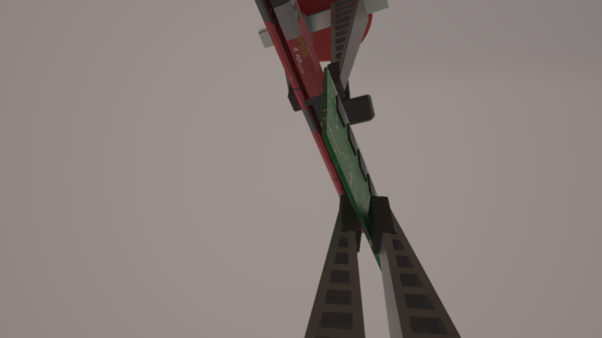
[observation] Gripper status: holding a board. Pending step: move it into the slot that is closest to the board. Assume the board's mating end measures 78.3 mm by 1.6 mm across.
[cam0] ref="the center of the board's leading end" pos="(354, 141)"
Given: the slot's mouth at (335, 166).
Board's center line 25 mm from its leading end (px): (358, 169)
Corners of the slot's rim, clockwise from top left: (308, 108), (312, 107), (356, 214), (353, 214)
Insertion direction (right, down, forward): [0.06, -0.65, 0.75]
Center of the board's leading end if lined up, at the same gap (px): (335, 175)
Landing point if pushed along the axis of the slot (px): (354, 132)
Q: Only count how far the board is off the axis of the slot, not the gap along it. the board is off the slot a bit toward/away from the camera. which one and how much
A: toward, 22 mm
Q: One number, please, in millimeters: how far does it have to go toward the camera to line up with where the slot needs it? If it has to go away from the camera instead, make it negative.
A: -22 mm
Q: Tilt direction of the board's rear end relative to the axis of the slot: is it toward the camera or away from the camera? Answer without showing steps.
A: Toward
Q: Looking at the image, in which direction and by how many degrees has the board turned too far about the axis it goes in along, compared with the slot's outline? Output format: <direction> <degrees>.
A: counterclockwise 2.8
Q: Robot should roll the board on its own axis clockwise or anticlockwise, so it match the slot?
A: clockwise
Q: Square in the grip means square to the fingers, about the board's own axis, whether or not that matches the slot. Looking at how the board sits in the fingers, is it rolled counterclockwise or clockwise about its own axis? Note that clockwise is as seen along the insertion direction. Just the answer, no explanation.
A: Counterclockwise
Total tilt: 9.1°
